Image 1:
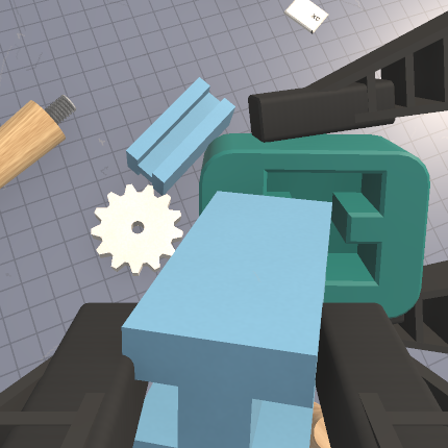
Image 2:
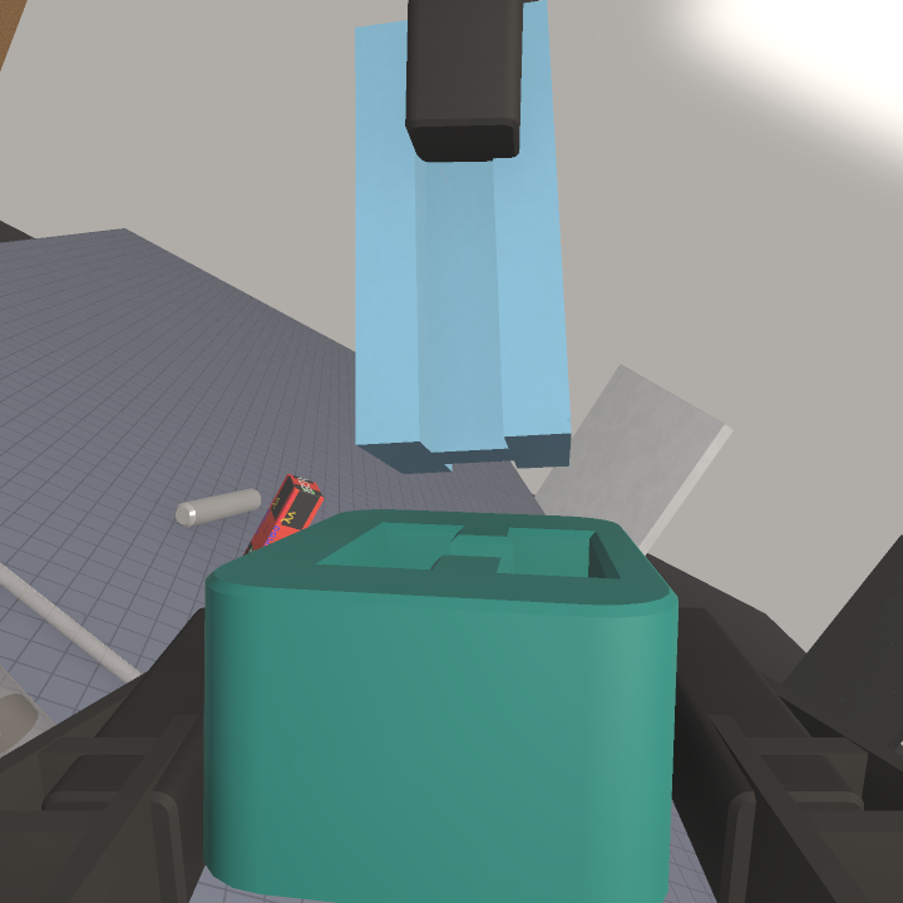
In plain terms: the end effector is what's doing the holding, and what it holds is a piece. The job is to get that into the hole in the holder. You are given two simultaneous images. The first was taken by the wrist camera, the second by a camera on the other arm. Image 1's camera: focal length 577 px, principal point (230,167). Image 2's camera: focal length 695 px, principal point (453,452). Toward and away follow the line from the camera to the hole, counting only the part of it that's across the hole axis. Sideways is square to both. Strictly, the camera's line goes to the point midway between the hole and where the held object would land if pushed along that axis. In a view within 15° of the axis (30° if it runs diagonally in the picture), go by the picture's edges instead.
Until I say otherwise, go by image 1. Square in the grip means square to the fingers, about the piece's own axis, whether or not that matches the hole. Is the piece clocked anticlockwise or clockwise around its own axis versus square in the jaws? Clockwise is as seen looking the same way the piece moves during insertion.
Clockwise
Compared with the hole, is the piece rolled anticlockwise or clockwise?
Clockwise
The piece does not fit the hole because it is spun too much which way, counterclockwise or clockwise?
clockwise
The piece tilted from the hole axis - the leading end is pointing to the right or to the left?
Right
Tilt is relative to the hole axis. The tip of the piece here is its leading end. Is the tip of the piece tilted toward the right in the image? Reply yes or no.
yes
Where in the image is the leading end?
(270,249)
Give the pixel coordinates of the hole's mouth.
(322,229)
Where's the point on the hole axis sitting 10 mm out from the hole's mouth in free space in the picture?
(331,245)
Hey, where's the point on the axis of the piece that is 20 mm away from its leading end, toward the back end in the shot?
(254,299)
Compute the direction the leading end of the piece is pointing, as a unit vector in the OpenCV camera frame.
[0.20, -0.28, 0.94]
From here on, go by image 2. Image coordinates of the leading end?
(474,456)
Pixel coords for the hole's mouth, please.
(477,544)
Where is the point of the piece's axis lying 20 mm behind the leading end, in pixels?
(469,296)
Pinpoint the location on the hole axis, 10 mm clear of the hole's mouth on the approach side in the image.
(480,446)
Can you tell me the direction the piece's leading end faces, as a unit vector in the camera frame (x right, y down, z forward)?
[0.03, 0.98, -0.17]
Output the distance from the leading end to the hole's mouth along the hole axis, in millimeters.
8.4
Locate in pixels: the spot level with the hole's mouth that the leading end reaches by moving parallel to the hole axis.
(472,527)
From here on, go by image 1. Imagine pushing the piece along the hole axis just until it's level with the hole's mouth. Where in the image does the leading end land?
(267,235)
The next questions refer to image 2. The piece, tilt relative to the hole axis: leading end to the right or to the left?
Right
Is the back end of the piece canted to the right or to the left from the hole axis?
Left
